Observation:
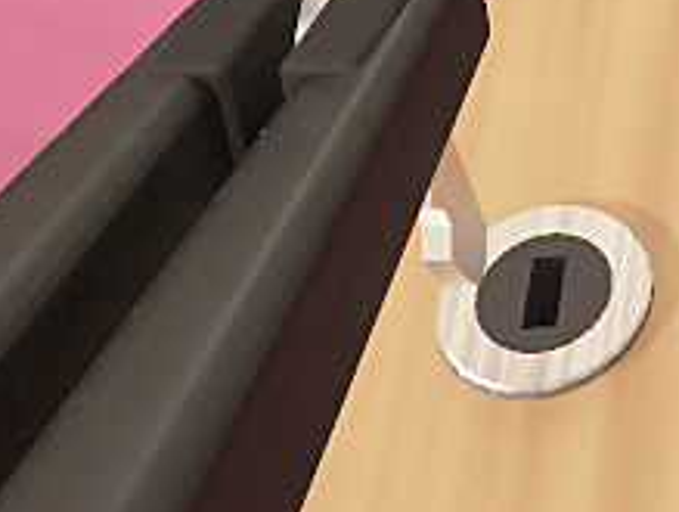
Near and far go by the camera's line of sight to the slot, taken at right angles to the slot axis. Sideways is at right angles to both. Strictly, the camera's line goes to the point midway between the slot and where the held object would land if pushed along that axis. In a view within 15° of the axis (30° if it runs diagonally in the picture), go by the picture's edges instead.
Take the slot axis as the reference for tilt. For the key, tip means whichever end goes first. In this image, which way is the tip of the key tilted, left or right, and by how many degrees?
Right, 5 degrees

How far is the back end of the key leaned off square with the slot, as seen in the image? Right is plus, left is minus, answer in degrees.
-5°

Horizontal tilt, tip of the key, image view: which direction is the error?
Right

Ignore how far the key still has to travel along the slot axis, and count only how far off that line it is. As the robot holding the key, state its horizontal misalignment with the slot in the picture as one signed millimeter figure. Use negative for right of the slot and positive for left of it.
+6.3 mm

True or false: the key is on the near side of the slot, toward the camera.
True

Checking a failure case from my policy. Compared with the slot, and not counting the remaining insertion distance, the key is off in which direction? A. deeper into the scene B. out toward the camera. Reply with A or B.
B

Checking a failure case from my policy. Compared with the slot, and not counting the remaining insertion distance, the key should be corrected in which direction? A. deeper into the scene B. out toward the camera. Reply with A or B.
A

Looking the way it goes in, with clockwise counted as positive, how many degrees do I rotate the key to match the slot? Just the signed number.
-6

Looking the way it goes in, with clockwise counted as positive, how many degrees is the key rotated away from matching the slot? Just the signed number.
+6

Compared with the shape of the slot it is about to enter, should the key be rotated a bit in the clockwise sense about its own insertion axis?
No
